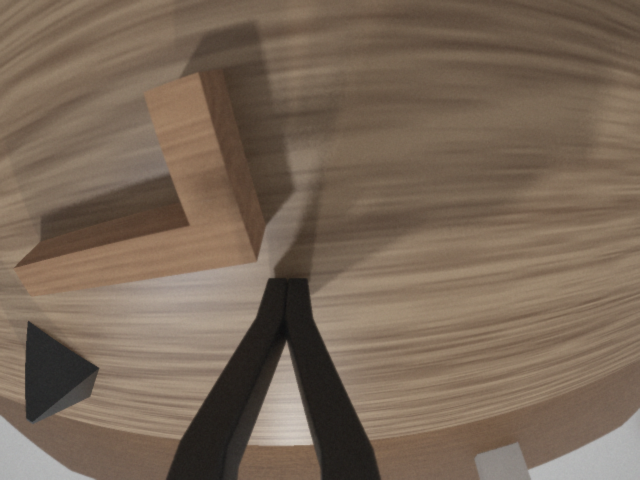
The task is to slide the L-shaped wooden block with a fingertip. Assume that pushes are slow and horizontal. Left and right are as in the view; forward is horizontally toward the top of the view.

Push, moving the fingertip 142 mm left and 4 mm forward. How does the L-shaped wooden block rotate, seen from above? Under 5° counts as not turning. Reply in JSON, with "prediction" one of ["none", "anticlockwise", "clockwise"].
{"prediction": "none"}

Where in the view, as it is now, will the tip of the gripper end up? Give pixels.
[27, 276]
